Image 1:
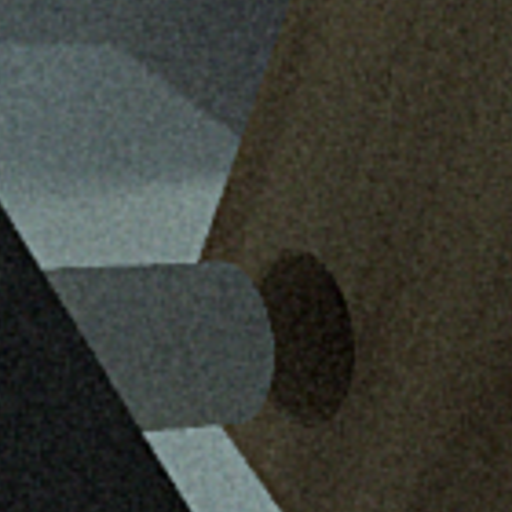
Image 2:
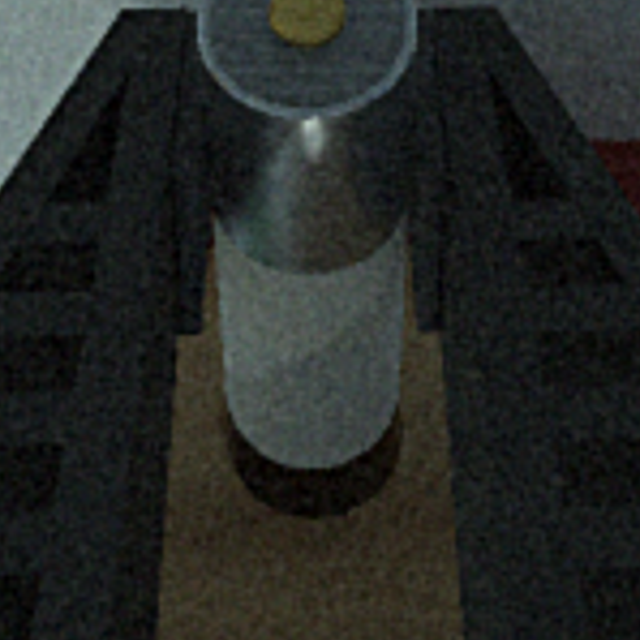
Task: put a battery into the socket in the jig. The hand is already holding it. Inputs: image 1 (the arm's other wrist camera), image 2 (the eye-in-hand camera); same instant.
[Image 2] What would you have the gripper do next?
It's lined up and straight, so guide it straight in.
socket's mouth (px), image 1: (297, 336)
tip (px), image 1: (229, 341)
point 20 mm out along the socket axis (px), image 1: (111, 347)
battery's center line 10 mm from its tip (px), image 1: (135, 347)
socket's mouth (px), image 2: (314, 425)
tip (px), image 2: (312, 383)
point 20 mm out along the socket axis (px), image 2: (314, 308)
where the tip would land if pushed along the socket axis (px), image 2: (313, 425)
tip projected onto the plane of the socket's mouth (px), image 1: (297, 338)
